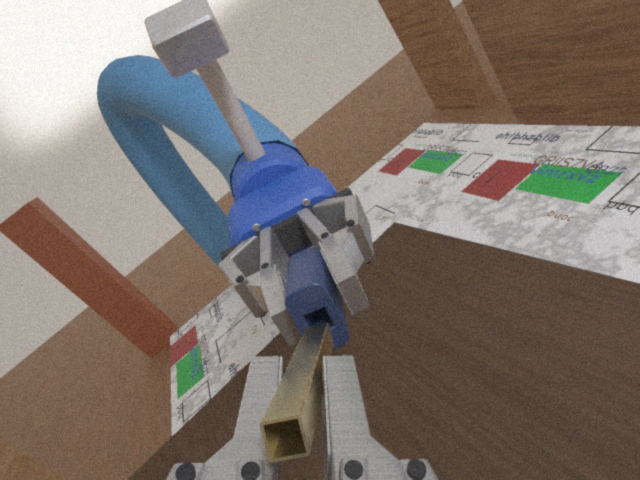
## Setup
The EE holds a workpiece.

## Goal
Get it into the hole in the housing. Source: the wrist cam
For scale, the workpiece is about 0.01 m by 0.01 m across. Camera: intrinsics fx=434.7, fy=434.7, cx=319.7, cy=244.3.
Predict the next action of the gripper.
Swing the workpiece's rear end 7° right and 16° farther from the camera, pivoting on its tip. Twist it 10° counterclockwise, as seen from its rear end. Then guide it straight in.

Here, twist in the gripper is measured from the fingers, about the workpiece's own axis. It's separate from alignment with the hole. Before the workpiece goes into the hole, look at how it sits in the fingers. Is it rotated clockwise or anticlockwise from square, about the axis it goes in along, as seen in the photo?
It's rotated anticlockwise from square.

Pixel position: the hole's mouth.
(318, 322)

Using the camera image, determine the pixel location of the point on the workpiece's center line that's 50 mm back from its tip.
(303, 383)

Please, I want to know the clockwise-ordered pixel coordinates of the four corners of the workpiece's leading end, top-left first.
(305, 327), (328, 322), (333, 345), (310, 350)

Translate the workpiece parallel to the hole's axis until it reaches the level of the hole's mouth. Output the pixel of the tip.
(318, 321)
